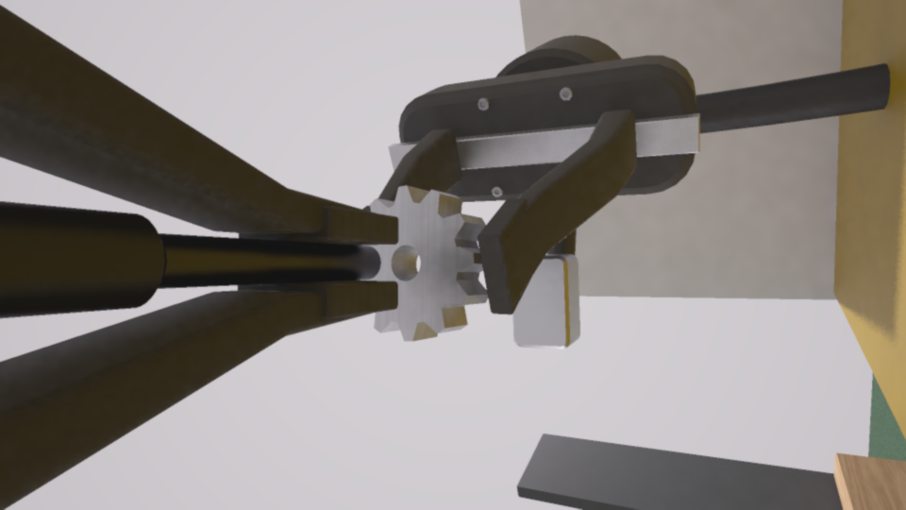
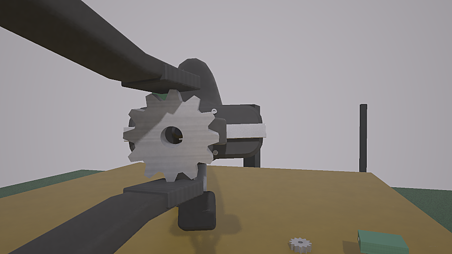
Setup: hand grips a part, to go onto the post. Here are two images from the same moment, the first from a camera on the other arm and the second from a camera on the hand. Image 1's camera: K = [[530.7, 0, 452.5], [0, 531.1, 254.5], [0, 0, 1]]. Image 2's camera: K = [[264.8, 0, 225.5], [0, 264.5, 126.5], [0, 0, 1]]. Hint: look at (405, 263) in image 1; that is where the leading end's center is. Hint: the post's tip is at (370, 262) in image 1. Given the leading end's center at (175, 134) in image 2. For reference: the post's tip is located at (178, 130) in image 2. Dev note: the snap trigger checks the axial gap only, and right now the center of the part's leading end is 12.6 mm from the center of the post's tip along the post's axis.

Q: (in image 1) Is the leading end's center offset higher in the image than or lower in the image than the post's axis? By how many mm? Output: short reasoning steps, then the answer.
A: Leading end at (405, 263), post at (370, 262)
Gap along the axis ≈ 12.6 mm
Pushed straight on, it lands at (376, 262)
Its miss has a component of 0.2 px toward the bottom of the picture
Scale that way ≈ 4.63 px/mm
Offset = 0.2 / 4.63 = 0.0 mm
=> 0.0 mm
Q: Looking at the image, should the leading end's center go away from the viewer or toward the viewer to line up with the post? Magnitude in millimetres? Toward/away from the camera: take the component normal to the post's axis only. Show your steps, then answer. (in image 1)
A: Leading end at (405, 263), post at (370, 262)
Gap along the axis ≈ 12.6 mm
Pushed straight on, it lands at (376, 262)
Its miss has a component of 6.1 px toward the viewer
Scale that way ≈ 3.93 px/mm
Offset = 6.1 / 3.93 = 1.6 mm
=> 1.6 mm away
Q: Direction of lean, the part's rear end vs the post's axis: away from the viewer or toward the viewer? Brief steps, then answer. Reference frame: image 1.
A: Leading end at (405, 263)
10 mm back along its center line: (428, 263)
If it were straight, that would be at (424, 263)
The difference has a component of 4.0 px toward the viewer
At about 3.51 px/mm, that's 4.0 / 3.51 = 1.1 mm
Its rear end leans asin(1.1 / 10) = 6° that way, so its leading end points away from the viewer
=> Toward
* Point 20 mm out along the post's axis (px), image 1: (414, 263)
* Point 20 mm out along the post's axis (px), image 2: (172, 130)
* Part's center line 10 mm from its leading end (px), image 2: (171, 137)
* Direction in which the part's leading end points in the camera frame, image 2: [-0.06, -0.09, 0.99]
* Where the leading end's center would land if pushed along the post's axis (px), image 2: (179, 134)
